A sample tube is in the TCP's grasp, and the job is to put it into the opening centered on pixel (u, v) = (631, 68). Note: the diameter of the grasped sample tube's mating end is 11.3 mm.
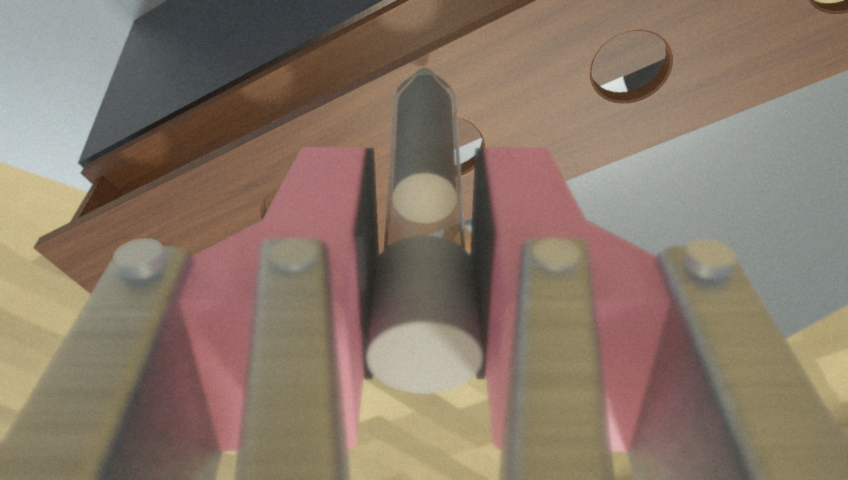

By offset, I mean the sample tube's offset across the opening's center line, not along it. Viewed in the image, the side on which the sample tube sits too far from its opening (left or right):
Left
